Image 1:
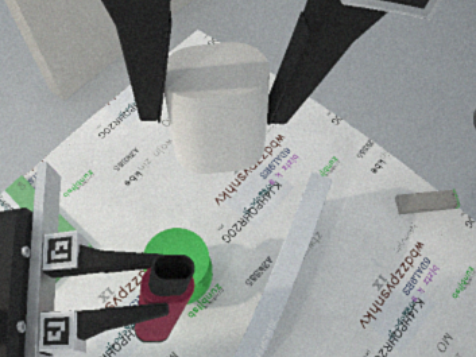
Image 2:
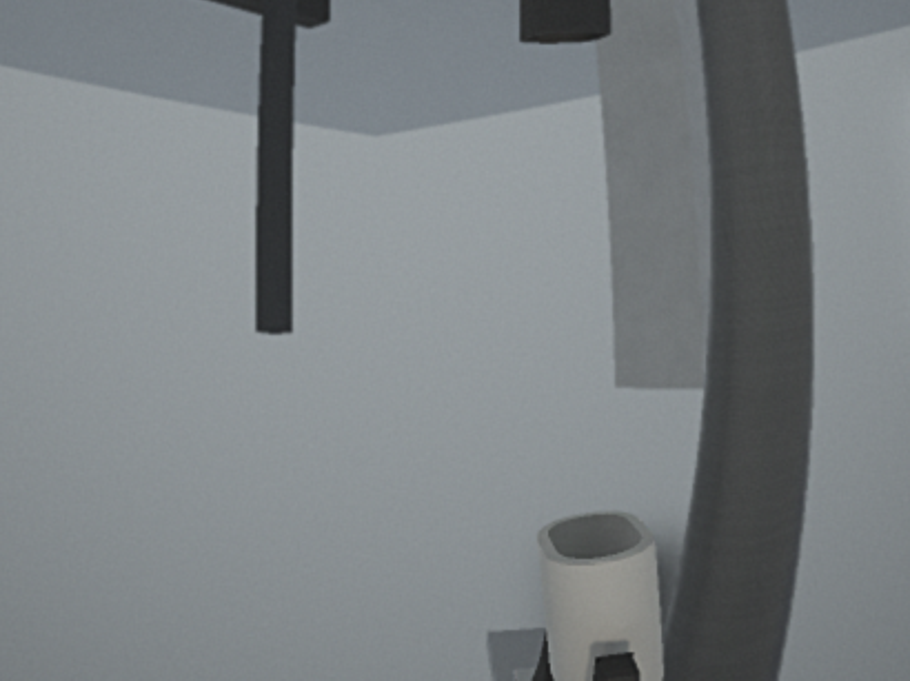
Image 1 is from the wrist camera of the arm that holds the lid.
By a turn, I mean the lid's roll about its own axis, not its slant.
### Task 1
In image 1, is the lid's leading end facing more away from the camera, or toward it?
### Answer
Away
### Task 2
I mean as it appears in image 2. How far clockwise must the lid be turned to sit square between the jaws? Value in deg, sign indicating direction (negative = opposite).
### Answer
0.6
